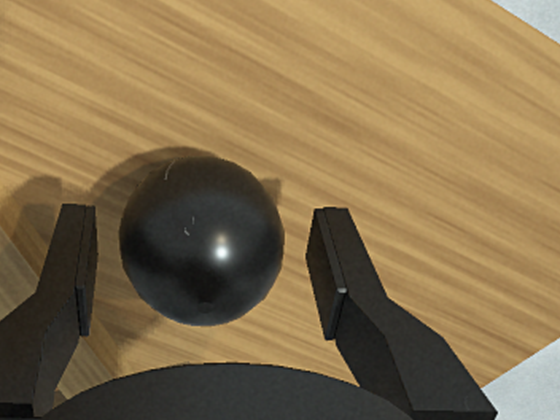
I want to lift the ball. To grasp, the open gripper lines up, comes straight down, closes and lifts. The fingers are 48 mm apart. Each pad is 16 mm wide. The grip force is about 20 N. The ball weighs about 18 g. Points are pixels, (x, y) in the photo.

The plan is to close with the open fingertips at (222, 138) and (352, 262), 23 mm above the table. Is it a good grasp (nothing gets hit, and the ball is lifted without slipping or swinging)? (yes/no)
no
